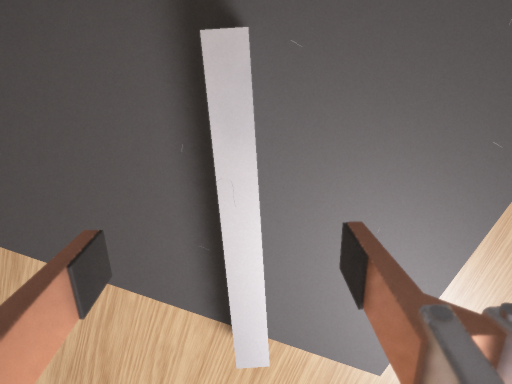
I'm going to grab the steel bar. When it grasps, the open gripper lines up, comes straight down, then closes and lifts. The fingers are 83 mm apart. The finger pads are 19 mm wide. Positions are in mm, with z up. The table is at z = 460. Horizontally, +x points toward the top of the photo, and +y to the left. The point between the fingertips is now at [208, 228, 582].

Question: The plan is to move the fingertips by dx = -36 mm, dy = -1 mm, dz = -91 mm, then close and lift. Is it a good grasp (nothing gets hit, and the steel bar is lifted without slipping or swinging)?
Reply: No.
